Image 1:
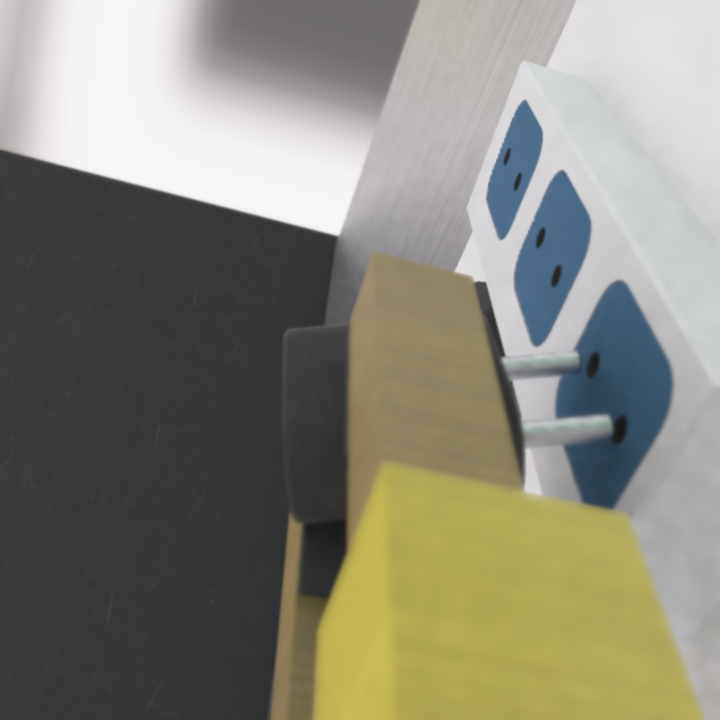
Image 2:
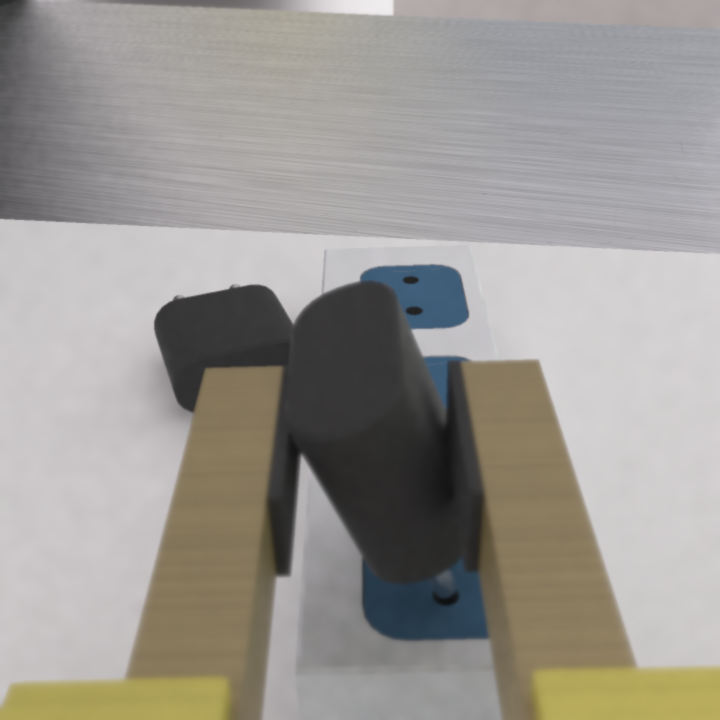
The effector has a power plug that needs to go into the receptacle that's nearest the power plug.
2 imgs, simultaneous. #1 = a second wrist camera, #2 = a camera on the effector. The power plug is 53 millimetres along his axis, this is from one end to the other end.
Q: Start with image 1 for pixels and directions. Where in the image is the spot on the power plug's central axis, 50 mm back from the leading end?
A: [306, 419]
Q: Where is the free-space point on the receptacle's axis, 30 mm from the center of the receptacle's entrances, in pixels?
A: [441, 356]
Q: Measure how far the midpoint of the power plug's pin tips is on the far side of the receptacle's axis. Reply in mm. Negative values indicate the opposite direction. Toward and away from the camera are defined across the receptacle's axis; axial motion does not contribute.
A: 0.0
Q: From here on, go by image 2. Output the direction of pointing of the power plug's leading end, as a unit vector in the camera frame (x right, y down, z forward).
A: [0.36, 0.74, 0.57]
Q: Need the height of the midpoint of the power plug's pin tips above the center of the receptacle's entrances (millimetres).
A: 2.1 mm
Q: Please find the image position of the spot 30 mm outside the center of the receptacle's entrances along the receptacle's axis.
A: [445, 440]
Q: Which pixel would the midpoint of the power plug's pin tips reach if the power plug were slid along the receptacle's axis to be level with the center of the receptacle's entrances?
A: [441, 557]
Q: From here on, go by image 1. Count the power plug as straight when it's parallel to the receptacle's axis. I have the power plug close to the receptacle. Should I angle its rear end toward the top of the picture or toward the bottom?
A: Top
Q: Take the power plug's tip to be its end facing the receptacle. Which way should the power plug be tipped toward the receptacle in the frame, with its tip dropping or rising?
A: dropping
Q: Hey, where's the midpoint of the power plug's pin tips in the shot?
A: [594, 392]
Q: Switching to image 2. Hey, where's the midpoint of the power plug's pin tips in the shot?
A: [441, 550]
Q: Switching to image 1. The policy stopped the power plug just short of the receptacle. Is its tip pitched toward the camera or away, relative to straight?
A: Its tip is pitched toward the camera.
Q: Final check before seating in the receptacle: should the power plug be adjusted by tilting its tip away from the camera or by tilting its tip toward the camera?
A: It should be adjusted by tilting its tip 7.3° away from the camera.
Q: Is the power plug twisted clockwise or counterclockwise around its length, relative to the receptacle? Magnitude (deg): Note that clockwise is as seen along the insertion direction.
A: 0.0°
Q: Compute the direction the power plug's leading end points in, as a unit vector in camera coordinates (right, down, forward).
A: [1.00, -0.09, 0.02]
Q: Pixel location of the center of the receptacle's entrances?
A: [605, 395]
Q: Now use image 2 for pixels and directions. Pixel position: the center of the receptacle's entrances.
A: [441, 558]
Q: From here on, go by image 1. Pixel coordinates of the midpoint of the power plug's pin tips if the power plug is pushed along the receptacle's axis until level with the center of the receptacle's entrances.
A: [605, 395]
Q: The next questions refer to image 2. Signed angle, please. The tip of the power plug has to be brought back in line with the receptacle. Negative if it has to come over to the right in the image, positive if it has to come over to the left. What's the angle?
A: 19.0°
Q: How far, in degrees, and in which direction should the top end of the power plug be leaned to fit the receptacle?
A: 19.0° to the right
